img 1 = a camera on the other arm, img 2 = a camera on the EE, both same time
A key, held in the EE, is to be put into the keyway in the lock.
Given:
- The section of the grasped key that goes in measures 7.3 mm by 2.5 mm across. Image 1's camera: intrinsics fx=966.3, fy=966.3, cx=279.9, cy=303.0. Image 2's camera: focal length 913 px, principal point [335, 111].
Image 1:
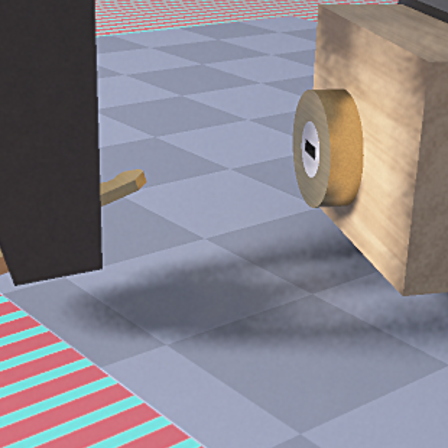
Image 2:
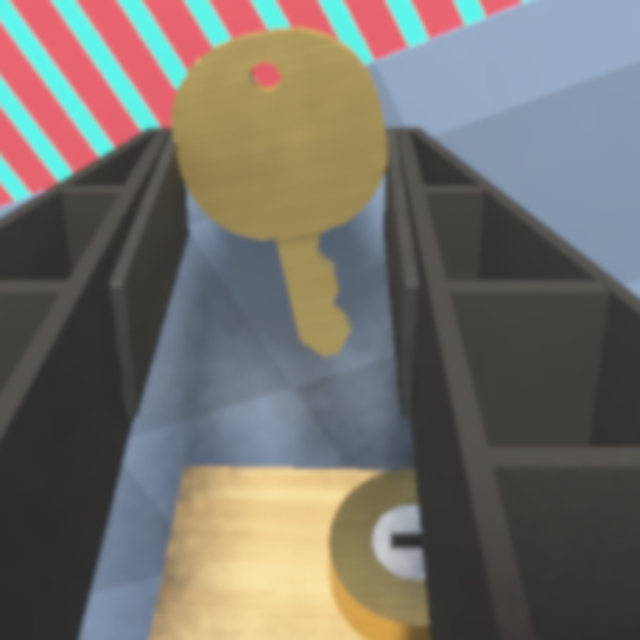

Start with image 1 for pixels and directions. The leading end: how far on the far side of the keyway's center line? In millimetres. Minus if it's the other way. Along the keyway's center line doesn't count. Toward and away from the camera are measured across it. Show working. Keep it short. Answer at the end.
Image 1: leading end at [143, 175], keyway at [310, 149]
Image 2: leading end at [331, 350], keyway at [413, 541]
Let g be the gap along the axis, d the offset away from image 1's camera, and s the offset downward in image 1
s ≈ 4.0 mm
In image 1 it looks 36.2 mm out along the axis: 0.95 g + 0.32 d = 36.2
In image 2 it looks -13.2 mm across the axis (right is positive): 0.91 d - 0.41 s = -13.2
Solving: g = 42.4 mm, d = -12.7 mm
Answer: -12.7

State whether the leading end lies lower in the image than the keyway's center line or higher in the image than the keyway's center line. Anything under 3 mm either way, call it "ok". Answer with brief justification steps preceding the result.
Leading end at [143, 175], keyway at [310, 149]
Gap along the axis ≈ 42.5 mm
Pushed straight in, it lands at [329, 165]
Its miss has a component of 17.1 px down in the image
Scale that way ≈ 4.33 px/mm
Offset = 17.1 / 4.33 = 3.9 mm
Answer: lower

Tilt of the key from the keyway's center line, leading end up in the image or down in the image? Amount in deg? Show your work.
Leading end at [143, 175]
10 mm back along its center line: [101, 193]
If it were straight, that would be at [96, 177]
The difference has a component of 16.1 px down in the image
At about 4.75 px/mm, that's 16.1 / 4.75 = 3.4 mm
Its tail end leans asin(3.4 / 10) = 20° that way, so its leading end points up in the image
Answer: up, 20 degrees
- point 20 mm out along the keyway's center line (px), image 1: [229, 153]
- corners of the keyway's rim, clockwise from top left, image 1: [305, 138], [316, 148], [315, 160], [305, 150]
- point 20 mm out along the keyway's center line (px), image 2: [419, 458]
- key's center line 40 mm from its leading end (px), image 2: [267, 77]
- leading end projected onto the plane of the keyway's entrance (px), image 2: [332, 540]
